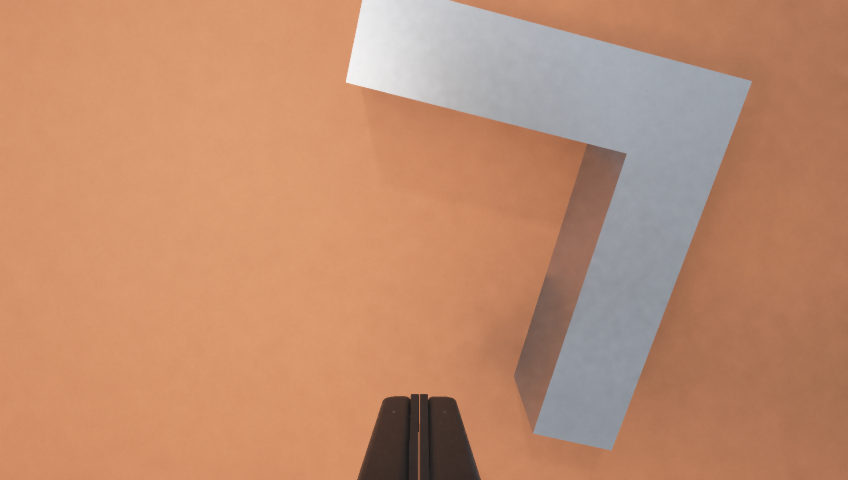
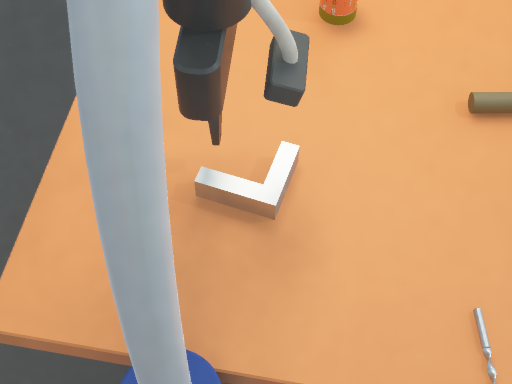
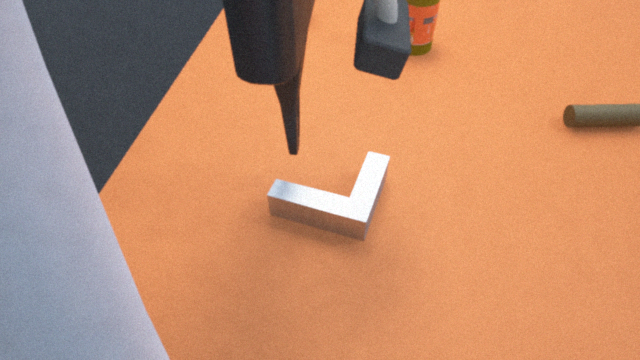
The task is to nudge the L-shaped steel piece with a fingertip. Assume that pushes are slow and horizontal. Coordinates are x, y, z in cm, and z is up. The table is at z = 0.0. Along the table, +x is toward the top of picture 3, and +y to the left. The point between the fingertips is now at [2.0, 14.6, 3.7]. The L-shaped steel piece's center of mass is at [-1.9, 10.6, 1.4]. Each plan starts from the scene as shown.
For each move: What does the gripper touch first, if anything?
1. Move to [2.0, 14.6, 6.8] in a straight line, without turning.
Nothing
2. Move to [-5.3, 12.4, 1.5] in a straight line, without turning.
The L-shaped steel piece
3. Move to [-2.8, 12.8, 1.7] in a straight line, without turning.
The L-shaped steel piece
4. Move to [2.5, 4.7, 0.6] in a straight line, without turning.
The L-shaped steel piece
